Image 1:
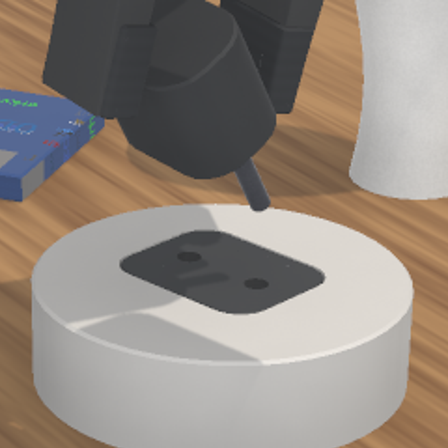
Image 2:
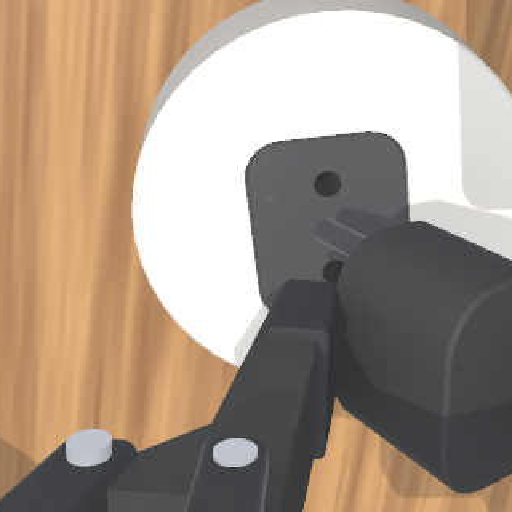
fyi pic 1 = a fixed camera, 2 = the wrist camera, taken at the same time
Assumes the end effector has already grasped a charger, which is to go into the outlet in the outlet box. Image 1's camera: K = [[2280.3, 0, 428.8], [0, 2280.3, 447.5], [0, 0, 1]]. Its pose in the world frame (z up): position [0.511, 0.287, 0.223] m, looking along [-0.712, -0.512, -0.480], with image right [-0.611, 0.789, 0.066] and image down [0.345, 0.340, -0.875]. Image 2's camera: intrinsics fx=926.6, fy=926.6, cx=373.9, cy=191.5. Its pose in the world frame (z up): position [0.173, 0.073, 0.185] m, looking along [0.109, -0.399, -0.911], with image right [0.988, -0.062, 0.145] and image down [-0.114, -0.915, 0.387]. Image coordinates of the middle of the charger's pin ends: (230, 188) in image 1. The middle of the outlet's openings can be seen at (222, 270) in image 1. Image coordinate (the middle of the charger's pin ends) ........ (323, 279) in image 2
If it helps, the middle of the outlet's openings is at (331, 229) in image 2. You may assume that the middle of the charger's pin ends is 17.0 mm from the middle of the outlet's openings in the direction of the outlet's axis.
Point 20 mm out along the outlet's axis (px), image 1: (224, 181)
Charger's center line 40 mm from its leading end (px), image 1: (165, 51)
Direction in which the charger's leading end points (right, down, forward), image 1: [0.25, 0.58, 0.78]
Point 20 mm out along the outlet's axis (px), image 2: (343, 277)
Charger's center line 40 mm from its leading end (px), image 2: (482, 372)
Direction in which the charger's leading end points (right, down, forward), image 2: [-0.62, -0.27, 0.73]
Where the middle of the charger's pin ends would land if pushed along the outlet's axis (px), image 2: (314, 237)
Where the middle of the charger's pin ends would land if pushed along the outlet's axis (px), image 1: (228, 263)

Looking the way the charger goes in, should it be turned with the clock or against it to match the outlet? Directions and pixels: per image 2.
Against it

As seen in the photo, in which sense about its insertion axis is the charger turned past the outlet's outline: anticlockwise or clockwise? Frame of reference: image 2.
clockwise

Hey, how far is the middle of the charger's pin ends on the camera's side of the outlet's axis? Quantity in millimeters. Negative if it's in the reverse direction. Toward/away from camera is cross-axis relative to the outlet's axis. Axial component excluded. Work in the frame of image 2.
-1.0

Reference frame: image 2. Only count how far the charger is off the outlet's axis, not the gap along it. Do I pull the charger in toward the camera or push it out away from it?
Pull it in toward the camera, 1.0 mm.

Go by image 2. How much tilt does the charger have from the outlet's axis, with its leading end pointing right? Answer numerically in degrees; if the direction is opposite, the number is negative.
-30.0

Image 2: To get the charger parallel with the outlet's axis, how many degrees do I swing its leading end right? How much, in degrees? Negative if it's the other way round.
30.0
